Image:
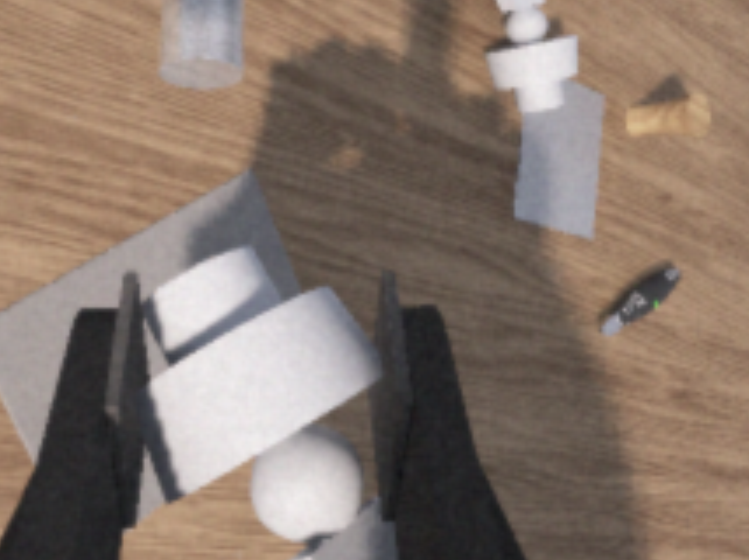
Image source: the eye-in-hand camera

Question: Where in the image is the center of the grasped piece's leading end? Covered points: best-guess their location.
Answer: (196, 277)

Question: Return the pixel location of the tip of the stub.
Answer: (201, 74)

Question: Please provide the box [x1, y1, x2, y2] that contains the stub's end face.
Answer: [158, 58, 243, 88]

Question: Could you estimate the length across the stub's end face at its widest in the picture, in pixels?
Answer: 85 px

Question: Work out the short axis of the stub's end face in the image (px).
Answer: 30 px

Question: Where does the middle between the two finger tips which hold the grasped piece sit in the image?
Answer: (260, 333)

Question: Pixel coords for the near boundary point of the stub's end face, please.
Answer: (201, 58)

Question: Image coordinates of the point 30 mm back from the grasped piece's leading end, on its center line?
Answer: (312, 490)

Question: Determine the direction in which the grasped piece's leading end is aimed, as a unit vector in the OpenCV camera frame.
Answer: [-0.50, -0.84, 0.21]

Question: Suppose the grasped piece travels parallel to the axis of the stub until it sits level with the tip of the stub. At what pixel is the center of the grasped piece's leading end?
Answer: (200, 70)

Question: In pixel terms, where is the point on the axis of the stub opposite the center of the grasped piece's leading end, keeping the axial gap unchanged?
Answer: (197, 279)

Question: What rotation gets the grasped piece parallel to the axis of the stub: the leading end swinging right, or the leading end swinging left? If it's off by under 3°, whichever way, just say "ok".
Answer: Right
